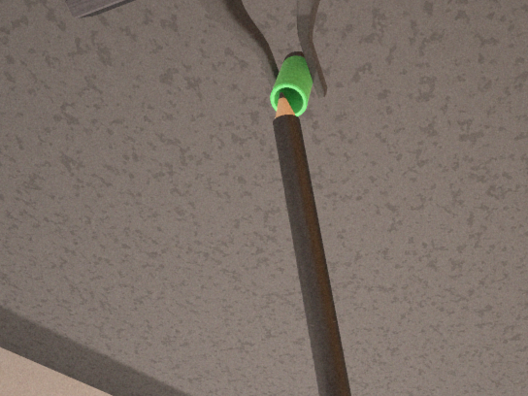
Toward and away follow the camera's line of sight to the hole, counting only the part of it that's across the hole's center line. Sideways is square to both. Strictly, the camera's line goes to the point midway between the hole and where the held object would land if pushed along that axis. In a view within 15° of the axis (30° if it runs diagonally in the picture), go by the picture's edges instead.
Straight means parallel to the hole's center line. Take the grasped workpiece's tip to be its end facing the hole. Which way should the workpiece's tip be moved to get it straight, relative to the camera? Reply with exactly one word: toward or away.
away

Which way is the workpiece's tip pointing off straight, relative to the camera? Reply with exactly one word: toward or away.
toward

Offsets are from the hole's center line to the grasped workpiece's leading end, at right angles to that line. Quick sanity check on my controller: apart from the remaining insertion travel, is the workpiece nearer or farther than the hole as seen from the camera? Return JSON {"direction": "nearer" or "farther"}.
{"direction": "nearer"}

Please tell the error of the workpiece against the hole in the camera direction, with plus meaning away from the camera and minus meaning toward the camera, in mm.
-6.0 mm

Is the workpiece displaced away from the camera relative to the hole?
No

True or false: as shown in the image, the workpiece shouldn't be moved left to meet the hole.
True

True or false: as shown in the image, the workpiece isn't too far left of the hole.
False

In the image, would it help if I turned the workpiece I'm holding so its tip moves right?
Yes

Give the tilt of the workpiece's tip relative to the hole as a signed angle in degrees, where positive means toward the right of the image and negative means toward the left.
-25°

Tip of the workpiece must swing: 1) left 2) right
2
